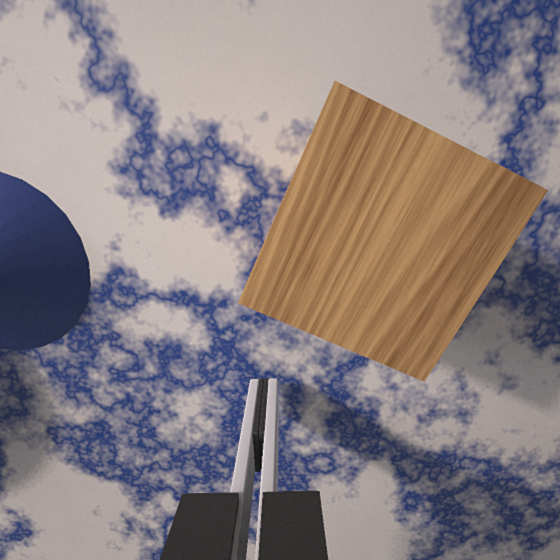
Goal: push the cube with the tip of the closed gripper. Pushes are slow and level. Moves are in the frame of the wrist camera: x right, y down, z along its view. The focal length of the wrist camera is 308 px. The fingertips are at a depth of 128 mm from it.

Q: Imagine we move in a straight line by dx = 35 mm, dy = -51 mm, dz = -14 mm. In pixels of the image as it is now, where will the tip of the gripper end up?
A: (357, 271)

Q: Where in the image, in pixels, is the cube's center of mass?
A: (358, 236)

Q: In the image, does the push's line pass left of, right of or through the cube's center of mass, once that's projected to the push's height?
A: Right of it

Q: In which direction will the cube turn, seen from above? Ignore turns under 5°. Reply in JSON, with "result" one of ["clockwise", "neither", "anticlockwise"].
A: {"result": "anticlockwise"}
